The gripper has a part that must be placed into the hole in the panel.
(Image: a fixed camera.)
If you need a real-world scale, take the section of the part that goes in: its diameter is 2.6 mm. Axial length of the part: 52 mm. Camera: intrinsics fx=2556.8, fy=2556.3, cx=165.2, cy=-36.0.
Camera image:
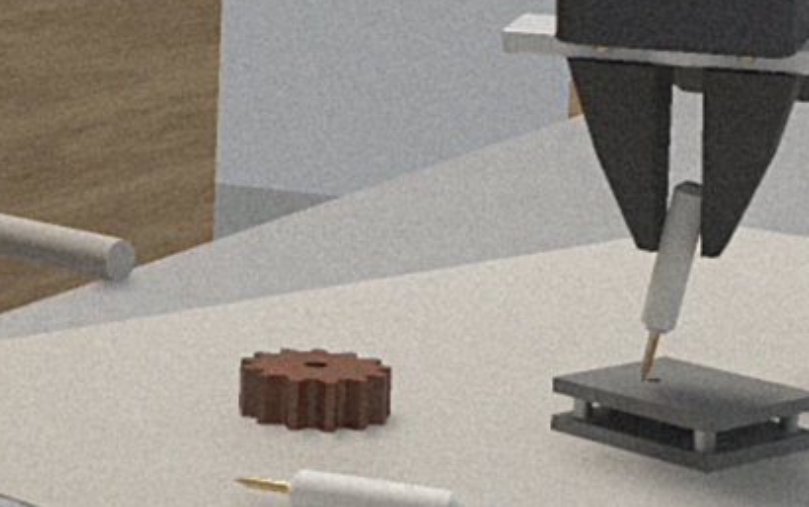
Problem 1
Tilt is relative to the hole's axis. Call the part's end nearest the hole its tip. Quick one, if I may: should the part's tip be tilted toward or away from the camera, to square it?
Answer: Toward

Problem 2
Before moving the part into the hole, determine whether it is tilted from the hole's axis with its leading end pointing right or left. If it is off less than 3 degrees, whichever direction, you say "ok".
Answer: left

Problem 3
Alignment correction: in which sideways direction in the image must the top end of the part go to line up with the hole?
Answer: Left

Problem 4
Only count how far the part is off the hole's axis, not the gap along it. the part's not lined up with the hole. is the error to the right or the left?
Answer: to the left

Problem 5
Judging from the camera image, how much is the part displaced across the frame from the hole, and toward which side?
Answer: 2.9 mm toward the left

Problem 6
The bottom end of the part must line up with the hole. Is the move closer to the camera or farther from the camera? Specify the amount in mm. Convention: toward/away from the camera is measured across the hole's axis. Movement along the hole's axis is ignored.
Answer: Hard to tell from this view: somewhere between 1.0 mm closer and 9.0 mm farther. A closer look or another angle would help.
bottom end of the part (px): [642, 382]
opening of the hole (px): [654, 380]
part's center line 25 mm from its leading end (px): [666, 288]
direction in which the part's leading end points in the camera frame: [-0.21, 0.96, 0.18]

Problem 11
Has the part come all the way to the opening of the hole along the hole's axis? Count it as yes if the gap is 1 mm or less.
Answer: yes
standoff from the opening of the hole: 0.2 mm
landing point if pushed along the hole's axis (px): [642, 382]
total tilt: 12 degrees
